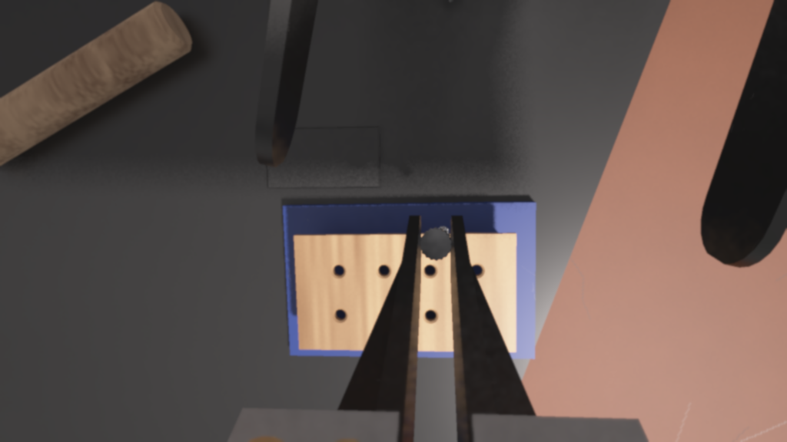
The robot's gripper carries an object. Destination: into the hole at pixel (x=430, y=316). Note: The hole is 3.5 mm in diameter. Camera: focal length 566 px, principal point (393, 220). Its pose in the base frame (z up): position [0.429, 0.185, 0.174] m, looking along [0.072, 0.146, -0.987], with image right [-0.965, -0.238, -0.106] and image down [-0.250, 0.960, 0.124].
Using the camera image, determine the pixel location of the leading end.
(442, 231)

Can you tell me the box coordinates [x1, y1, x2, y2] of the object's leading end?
[437, 226, 448, 237]

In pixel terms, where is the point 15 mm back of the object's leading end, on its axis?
(438, 239)

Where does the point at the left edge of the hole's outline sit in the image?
(424, 315)

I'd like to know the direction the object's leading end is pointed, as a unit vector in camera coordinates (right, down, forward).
[0.16, -0.11, 0.98]

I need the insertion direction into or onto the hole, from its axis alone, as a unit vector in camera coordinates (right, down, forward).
[0.11, -0.12, 0.99]

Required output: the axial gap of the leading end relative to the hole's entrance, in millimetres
8.5 mm

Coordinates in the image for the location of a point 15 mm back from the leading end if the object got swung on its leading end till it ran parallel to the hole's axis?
(441, 241)

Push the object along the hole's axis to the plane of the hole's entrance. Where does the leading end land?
(443, 227)

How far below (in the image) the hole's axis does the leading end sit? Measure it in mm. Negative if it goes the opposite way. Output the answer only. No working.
-25.4

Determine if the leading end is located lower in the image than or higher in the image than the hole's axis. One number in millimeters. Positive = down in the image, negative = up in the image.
-25.4

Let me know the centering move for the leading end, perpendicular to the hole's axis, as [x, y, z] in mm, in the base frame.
[-2.8, 25.5, 0.0]

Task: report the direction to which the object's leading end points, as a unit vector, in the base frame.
[-0.05, 0.00, -1.00]

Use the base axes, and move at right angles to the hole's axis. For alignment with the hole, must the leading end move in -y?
No

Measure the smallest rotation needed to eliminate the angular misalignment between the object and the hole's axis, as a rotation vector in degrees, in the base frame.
[0, -3, 0]

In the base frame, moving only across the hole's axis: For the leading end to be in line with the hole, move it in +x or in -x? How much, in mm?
-x, 2.8 mm
